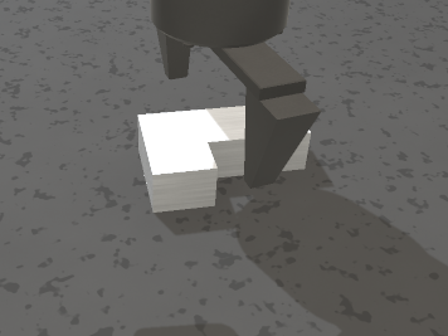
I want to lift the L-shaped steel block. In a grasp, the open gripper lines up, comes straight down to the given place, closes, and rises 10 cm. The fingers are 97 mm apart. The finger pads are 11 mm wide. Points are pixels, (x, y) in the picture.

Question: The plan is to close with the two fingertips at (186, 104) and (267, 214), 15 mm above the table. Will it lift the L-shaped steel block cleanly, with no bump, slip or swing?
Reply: Yes
